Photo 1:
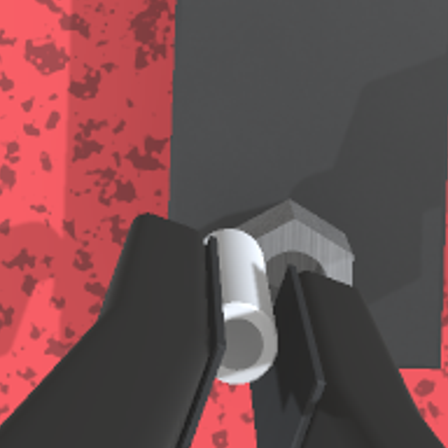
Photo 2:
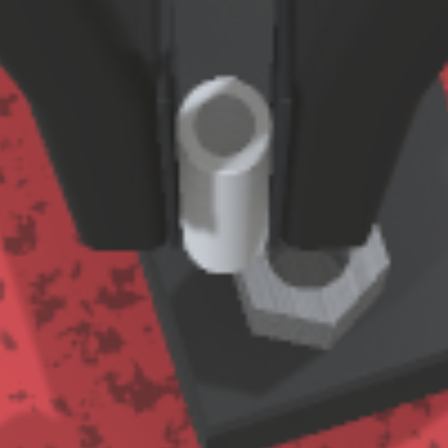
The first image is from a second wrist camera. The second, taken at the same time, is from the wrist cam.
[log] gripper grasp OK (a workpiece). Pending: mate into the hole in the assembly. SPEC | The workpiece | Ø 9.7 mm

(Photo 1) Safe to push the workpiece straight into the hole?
No. Move the workpiece 8.2 mm right and 5.6 mm away from the camera. Then guide it straight in.
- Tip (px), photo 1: [228, 263]
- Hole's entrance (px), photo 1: [292, 287]
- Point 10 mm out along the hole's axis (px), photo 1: [299, 319]
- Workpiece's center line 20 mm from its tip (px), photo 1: [235, 329]
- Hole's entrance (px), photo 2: [308, 246]
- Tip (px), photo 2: [224, 232]
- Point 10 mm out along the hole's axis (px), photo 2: [314, 206]
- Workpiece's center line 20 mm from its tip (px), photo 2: [224, 144]
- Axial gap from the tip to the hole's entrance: 2.0 mm
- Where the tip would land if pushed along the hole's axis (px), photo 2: [224, 239]
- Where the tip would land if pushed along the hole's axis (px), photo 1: [228, 257]

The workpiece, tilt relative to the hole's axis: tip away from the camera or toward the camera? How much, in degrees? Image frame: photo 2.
0°
